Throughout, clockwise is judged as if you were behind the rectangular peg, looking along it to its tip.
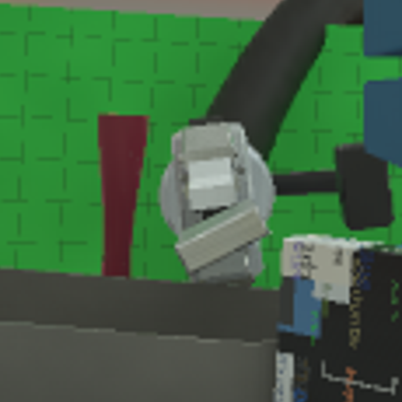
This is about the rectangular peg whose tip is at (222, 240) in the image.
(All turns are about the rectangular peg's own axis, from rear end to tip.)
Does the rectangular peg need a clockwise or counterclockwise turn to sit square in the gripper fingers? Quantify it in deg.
Counterclockwise, 19 degrees
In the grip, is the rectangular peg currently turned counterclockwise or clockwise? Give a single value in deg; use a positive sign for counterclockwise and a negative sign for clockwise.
-19
